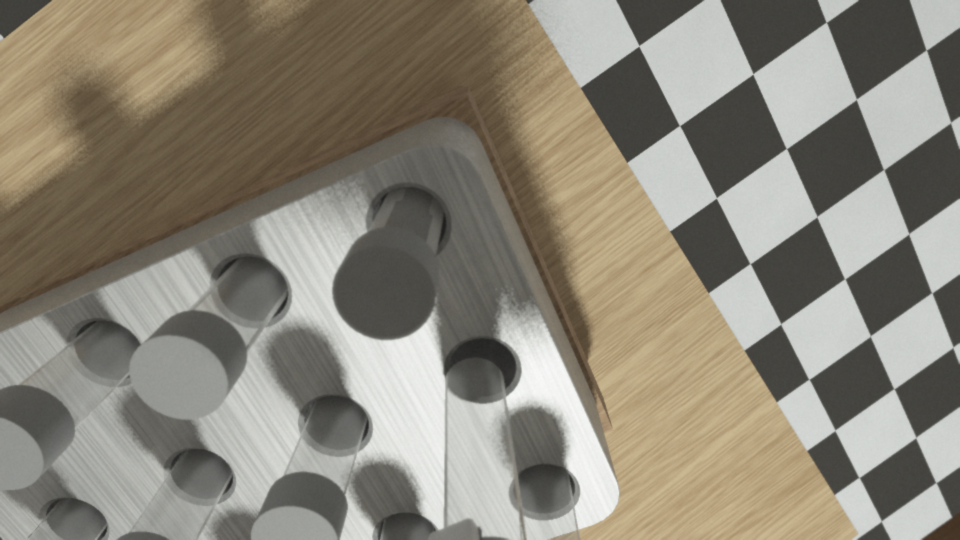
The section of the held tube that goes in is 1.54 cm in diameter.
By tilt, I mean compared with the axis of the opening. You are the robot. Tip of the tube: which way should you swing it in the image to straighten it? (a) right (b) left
a
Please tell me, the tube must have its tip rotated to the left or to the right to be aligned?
To the right.
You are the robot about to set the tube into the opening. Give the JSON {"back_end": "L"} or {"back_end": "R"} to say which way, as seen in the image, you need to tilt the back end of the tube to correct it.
{"back_end": "L"}
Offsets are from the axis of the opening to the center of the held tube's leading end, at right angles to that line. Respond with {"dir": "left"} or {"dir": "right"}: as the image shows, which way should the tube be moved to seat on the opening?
{"dir": "right"}
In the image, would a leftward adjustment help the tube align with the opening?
No
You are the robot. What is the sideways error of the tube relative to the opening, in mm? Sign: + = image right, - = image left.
-2.2 mm
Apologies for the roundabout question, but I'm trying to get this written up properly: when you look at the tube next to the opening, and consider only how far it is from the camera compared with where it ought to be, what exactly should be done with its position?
Move it closer to the camera
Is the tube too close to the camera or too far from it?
Too far
